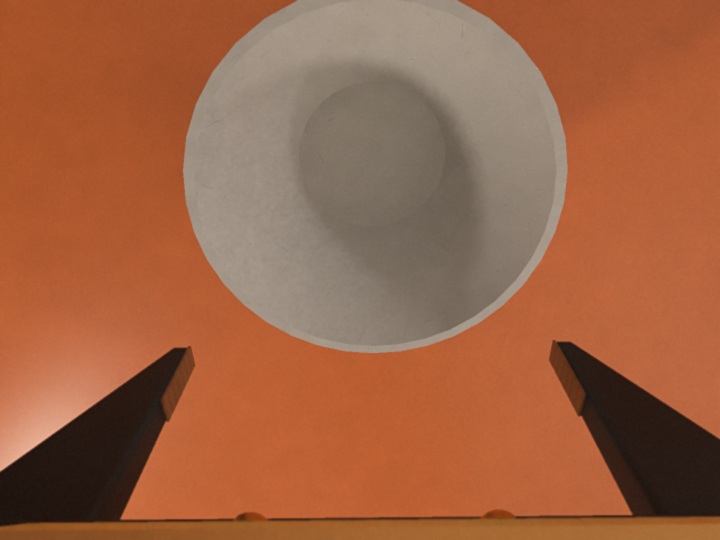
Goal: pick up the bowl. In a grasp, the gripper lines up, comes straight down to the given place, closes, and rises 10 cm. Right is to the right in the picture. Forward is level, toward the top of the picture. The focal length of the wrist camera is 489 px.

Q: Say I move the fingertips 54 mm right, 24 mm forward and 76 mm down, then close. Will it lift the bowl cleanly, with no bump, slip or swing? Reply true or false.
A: false
